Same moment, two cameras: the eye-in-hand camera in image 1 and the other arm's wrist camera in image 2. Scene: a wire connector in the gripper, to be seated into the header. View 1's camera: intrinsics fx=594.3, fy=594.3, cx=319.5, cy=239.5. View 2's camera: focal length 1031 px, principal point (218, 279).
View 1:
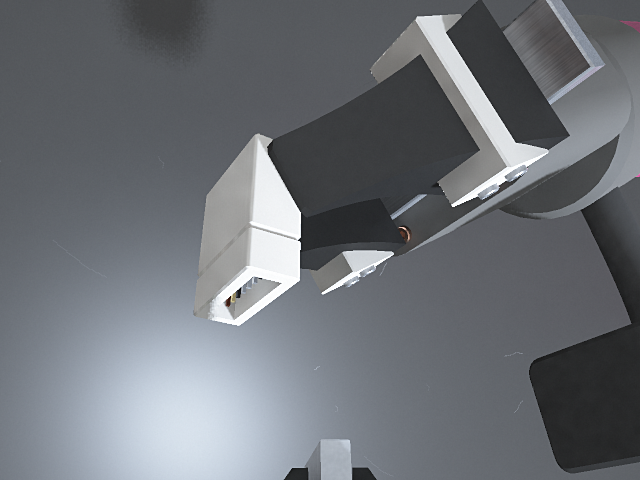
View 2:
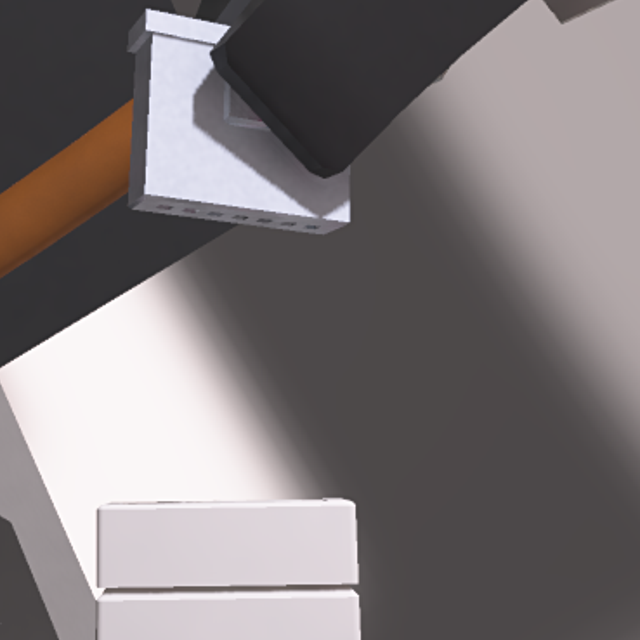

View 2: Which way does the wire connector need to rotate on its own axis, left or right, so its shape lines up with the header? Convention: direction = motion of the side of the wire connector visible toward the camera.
Left
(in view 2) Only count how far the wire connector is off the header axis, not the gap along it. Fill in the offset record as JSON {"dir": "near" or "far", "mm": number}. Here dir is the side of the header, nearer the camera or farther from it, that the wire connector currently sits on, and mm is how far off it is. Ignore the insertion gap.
{"dir": "near", "mm": 17.2}
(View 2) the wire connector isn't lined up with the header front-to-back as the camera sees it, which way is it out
forward, toward the camera
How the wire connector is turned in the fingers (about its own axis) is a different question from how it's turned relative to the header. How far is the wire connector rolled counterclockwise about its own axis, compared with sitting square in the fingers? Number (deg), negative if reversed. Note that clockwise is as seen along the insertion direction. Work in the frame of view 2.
-9
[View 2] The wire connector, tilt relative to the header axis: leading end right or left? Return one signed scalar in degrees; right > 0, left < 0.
-3
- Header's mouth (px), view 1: (243, 300)
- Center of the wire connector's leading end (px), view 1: (325, 452)
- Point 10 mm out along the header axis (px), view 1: (239, 350)
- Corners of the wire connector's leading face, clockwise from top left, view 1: (320, 438), (350, 438), (330, 464), (304, 464)
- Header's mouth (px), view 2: (225, 501)
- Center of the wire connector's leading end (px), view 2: (240, 217)
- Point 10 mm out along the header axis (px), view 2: (224, 406)
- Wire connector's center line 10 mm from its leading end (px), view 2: (243, 115)
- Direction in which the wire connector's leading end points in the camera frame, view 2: [-0.03, 0.98, -0.19]
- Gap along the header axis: 2.65 cm
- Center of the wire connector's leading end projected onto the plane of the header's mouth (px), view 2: (245, 507)
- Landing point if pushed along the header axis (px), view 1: (325, 314)
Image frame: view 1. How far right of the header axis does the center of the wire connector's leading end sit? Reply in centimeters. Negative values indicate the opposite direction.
1.61
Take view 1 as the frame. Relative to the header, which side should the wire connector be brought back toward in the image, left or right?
Left
